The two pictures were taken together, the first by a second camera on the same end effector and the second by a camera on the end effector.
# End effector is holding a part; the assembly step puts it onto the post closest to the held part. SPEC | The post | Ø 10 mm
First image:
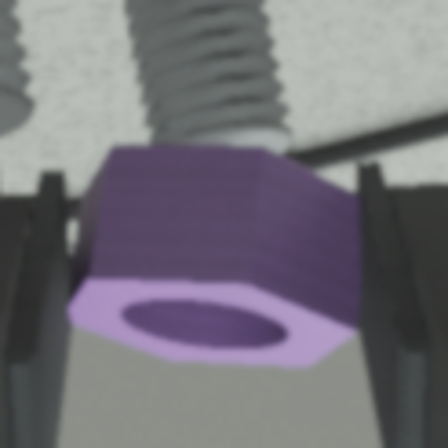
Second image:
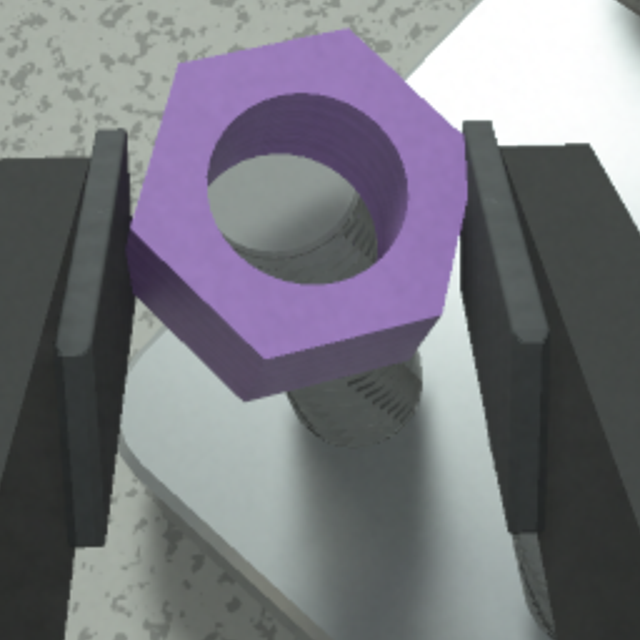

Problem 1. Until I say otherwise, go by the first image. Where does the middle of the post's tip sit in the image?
(223, 154)

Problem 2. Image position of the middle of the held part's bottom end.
(222, 193)

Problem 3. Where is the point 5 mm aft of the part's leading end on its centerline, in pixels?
(212, 270)

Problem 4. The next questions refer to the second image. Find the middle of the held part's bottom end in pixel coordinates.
(284, 242)

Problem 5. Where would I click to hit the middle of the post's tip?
(279, 179)

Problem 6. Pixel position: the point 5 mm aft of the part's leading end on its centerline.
(298, 211)

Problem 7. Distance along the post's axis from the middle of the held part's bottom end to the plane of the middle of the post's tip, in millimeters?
4.1 mm

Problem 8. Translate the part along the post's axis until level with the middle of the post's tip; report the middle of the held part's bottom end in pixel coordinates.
(296, 273)

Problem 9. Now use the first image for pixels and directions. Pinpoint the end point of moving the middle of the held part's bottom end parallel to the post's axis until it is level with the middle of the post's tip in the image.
(210, 130)

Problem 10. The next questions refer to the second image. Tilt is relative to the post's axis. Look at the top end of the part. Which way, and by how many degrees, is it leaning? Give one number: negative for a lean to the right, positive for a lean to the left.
-14.8°

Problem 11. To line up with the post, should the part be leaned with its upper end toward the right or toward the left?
Its upper end should be leaned toward the left.

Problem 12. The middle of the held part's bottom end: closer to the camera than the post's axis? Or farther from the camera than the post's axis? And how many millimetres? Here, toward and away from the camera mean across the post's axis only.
Closer, 5.9 mm

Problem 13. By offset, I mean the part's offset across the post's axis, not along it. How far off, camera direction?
5.9 mm too close to the camera.

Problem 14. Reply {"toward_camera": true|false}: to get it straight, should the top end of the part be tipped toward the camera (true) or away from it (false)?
{"toward_camera": false}

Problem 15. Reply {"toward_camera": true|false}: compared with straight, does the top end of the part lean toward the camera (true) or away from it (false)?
{"toward_camera": true}
